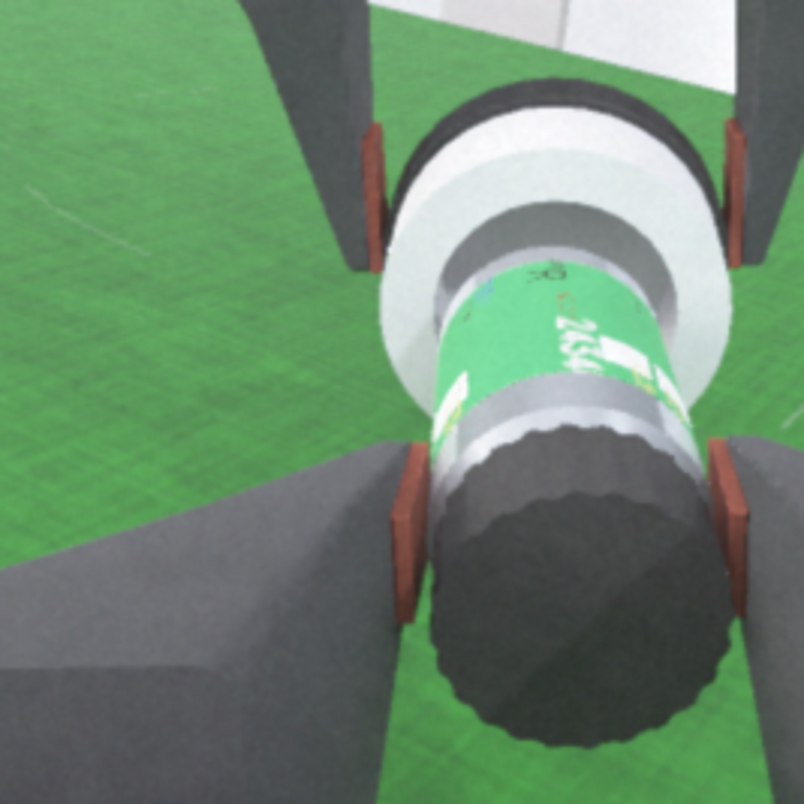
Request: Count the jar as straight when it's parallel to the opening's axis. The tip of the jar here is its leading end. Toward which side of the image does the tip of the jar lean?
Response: Left
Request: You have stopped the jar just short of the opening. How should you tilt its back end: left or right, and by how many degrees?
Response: Left, 3°
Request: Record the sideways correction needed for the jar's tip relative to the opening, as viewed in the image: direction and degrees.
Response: Right, 3°
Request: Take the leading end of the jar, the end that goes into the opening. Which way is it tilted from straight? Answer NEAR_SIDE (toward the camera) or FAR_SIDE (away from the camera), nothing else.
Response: FAR_SIDE
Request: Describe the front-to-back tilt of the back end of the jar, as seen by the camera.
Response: Leaning toward the camera
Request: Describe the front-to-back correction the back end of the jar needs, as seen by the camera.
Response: Leaning away from the camera
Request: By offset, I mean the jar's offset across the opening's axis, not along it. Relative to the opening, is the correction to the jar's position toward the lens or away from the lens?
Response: Toward the lens
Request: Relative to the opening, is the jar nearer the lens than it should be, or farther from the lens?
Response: Farther
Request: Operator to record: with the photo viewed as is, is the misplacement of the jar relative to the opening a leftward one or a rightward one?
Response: Leftward
